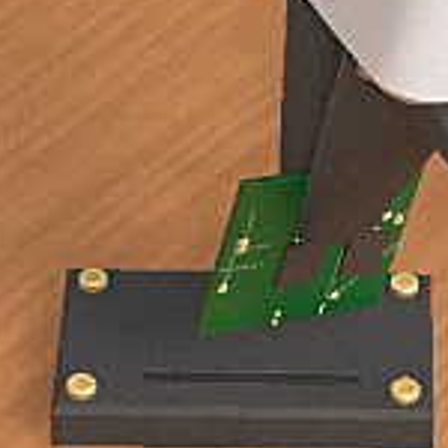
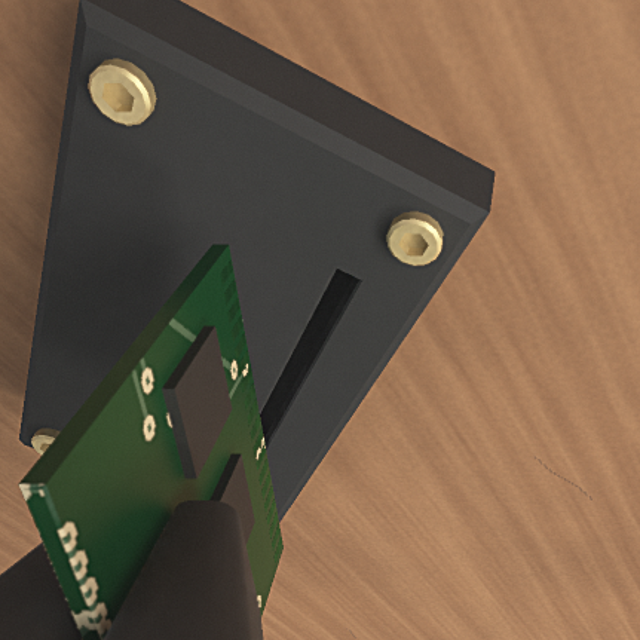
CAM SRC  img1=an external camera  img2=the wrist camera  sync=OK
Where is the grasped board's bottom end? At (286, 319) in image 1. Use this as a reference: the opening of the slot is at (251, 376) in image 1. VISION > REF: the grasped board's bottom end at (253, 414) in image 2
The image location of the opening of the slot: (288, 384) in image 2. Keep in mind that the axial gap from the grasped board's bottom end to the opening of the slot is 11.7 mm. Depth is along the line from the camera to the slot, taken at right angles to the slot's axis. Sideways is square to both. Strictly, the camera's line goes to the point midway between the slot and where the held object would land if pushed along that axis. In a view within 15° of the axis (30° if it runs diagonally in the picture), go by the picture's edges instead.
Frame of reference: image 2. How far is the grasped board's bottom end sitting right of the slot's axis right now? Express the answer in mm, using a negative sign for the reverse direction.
-2.6
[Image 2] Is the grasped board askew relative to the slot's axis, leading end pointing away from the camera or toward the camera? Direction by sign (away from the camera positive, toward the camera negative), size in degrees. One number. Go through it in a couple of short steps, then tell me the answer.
If it were straight, the grasped board would be seen about 52° from end-on
It's seen about 38° from end-on
Its rear end leans 52 - 38 = 14° toward the camera, so its leading end points away from the camera
Final answer: 14
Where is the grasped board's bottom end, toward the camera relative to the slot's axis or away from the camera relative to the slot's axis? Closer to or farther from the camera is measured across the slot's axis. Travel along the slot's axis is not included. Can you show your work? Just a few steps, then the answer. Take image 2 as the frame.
Image 2: leading end at (253, 414), slot at (288, 384)
Image 1: leading end at (286, 319), slot at (251, 376)
Let g be the gap along the axis, d the offset away from image 2's camera, and s the offset to the right in image 2
s ≈ -2.6 mm
In image 2 it looks 4.4 mm out along the axis: 0.75 g + 0.66 d + 0.01 s = 4.4
In image 1 it looks 6.5 mm across the axis (right is positive): -1.0 d + 0.05 s = 6.5
Solving: g = 11.7 mm, d = -6.6 mm
Final answer: toward
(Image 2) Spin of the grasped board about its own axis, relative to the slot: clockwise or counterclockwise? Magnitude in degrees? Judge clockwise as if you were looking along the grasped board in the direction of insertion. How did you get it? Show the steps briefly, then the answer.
Across its leading end, its midline runs from (246, 414) to (260, 414)
Matched to the slot, that would run from (246, 411) to (259, 417)
So it's rolled about 30° counterclockwise
Final answer: counterclockwise, 30 degrees
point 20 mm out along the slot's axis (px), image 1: (252, 296)
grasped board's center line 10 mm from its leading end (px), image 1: (299, 278)
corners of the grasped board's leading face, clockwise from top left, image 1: (194, 331), (371, 302), (375, 307), (198, 337)
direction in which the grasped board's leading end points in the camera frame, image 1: [-0.28, 0.84, 0.46]
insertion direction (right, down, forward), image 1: [-0.04, 0.84, 0.53]
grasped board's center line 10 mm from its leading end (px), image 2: (227, 471)
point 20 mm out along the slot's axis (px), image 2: (242, 513)
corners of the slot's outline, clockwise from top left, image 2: (336, 270), (359, 280), (253, 468), (235, 462)
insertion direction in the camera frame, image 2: [0.12, -0.72, 0.68]
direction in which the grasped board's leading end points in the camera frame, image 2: [0.05, -0.54, 0.84]
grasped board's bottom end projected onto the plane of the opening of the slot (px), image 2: (281, 343)
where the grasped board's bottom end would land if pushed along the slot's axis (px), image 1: (285, 365)
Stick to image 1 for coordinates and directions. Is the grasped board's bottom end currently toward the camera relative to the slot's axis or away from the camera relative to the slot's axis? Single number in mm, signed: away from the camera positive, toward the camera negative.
3.0
